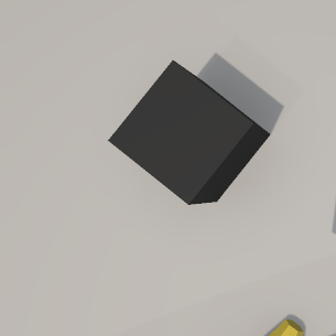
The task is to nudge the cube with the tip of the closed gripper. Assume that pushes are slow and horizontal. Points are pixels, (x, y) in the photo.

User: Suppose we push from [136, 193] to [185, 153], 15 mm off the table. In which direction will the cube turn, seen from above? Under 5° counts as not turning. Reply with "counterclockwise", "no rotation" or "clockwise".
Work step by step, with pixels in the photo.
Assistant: In the photo, it goes mostly right.
The center of mass is at [196, 137]. Projected to the push's height, it's at [202, 138].
The push's line passes through the center of mass.
Pushing right, through the center of mass, slides it with almost no turn.
Answer: no rotation
